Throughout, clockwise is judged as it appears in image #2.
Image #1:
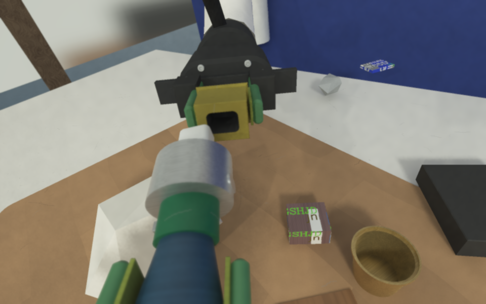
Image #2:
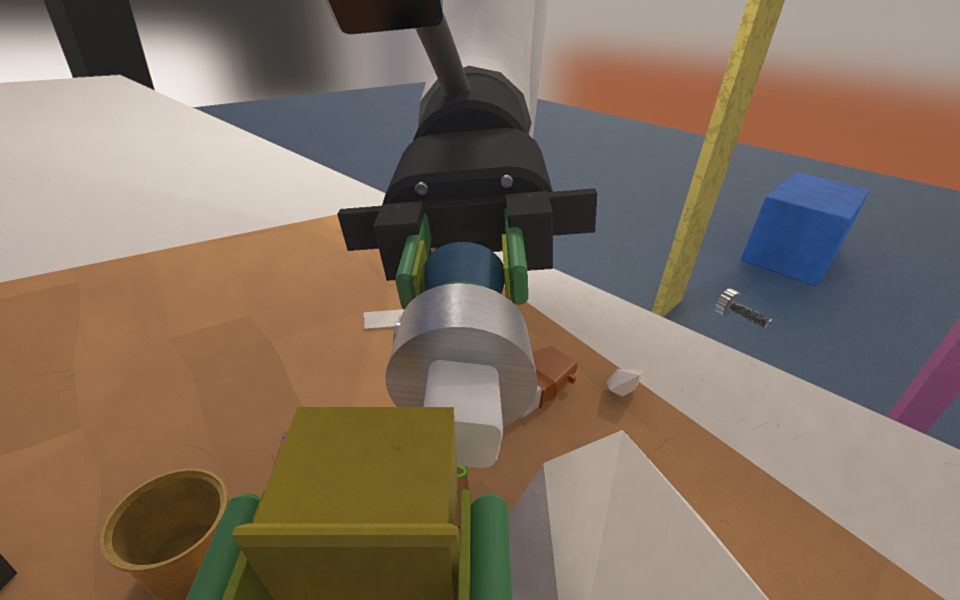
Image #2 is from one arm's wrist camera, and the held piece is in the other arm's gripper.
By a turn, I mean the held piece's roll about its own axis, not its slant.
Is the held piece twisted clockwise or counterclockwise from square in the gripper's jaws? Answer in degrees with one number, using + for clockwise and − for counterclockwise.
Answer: 13
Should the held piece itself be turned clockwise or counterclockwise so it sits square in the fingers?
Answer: counterclockwise
